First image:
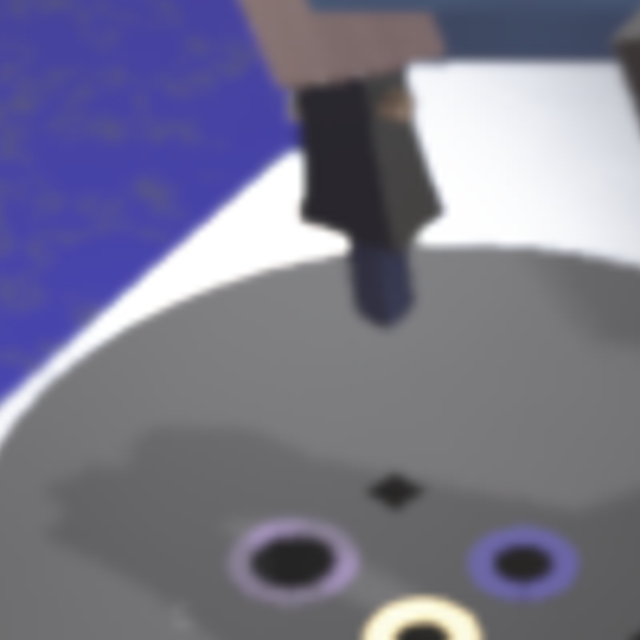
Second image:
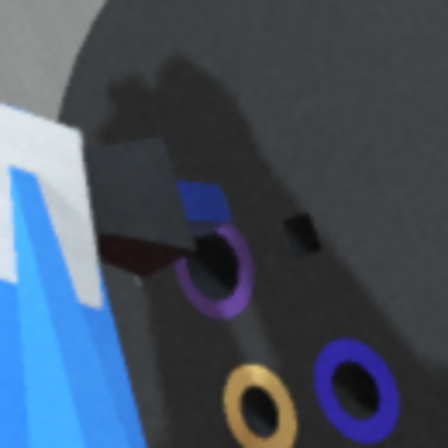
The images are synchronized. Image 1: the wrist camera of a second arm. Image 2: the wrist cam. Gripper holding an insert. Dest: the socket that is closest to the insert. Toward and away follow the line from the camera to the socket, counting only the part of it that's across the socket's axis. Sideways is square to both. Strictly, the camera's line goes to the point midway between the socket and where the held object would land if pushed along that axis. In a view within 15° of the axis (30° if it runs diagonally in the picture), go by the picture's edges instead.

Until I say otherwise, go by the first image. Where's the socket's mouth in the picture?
(395, 491)
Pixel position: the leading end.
(387, 322)
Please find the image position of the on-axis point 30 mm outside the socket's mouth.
(382, 258)
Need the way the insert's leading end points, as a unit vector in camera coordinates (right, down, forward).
[0.08, 0.73, 0.68]
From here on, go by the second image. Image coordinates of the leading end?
(220, 211)
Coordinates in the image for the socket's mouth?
(300, 235)
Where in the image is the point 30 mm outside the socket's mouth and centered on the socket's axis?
(145, 257)
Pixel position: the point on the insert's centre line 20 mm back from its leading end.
(102, 202)
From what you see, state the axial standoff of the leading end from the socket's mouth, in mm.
18.7 mm
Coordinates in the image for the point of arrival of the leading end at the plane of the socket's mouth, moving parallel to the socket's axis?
(313, 200)
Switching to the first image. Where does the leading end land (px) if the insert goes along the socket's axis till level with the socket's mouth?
(395, 462)
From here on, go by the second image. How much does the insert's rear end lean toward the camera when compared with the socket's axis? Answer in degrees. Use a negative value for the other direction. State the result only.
-1
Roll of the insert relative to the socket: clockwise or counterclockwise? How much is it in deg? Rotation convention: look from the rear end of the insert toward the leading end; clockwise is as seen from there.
Unclear from this view: somewhere between 1 deg counterclockwise and 29 deg counterclockwise. A closer look or another angle would help.
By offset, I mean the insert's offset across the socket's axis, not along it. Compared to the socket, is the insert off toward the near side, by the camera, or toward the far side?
Toward the near side, 3.2 mm.
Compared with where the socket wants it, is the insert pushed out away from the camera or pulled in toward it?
Pulled in
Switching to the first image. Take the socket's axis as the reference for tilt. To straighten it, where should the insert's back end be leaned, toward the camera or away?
It should be leaned toward the camera.
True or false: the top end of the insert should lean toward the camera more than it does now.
True
